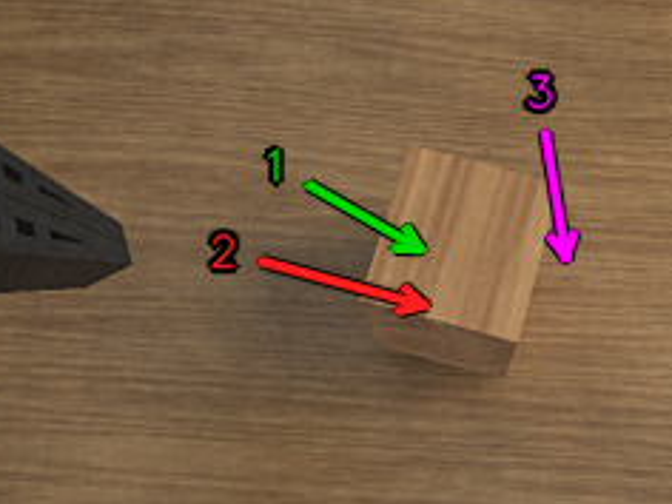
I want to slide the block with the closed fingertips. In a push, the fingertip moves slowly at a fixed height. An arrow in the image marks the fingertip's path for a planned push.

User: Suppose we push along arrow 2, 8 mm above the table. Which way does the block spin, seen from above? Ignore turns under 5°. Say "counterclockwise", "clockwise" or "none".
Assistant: counterclockwise
